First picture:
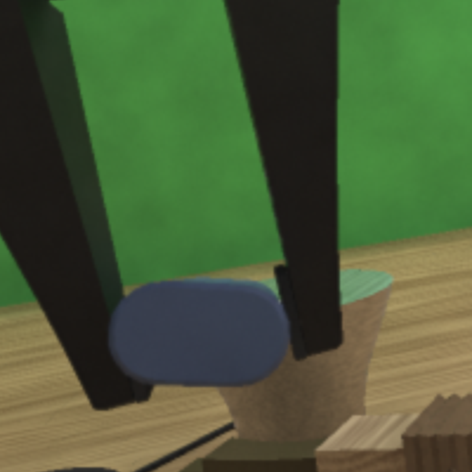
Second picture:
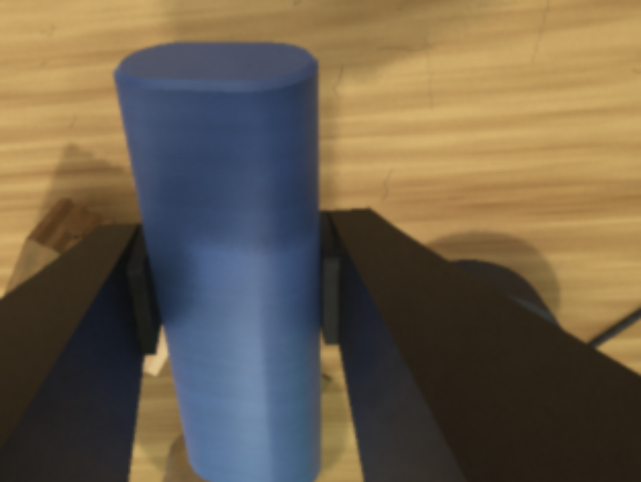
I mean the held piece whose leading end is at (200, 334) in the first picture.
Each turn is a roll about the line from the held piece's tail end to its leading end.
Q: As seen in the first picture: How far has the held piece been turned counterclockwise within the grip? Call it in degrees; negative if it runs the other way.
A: -17.1
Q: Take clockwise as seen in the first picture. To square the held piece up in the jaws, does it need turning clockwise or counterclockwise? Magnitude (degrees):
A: Counterclockwise, 17.1°
